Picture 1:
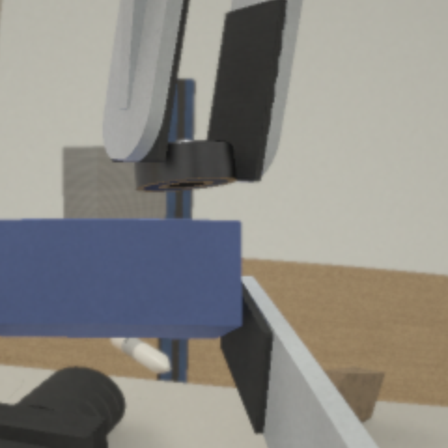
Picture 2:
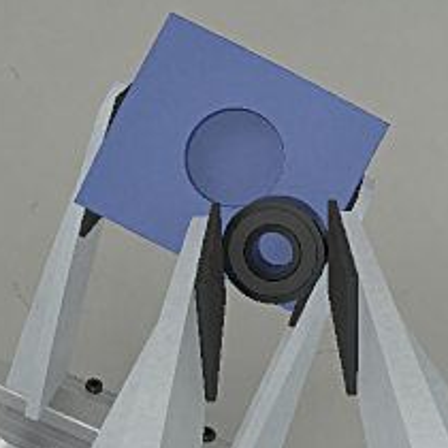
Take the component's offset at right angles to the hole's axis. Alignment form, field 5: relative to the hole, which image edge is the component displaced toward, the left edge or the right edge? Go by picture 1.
Right edge

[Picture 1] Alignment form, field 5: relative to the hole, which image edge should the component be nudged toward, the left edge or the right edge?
Left edge

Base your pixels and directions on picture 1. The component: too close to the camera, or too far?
Too close

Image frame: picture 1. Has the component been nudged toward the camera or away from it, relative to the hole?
Toward it

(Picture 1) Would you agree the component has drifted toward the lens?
Yes

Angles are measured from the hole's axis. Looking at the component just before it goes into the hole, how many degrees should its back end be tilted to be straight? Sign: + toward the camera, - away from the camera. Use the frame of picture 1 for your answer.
-9°

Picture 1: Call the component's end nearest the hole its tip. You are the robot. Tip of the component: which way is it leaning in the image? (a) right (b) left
a

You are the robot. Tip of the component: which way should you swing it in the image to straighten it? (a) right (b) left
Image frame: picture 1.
b
